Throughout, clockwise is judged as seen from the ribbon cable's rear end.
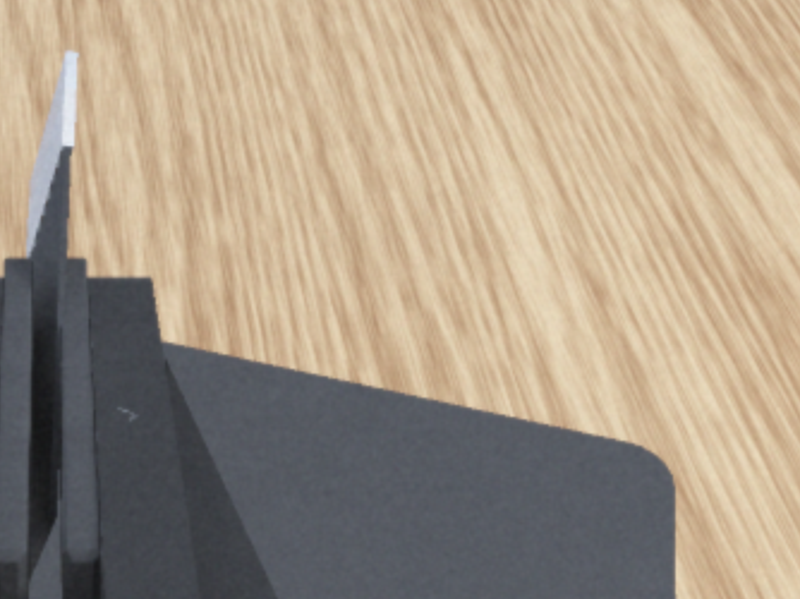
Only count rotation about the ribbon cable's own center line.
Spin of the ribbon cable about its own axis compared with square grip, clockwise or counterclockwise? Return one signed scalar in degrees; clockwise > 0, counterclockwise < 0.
+11
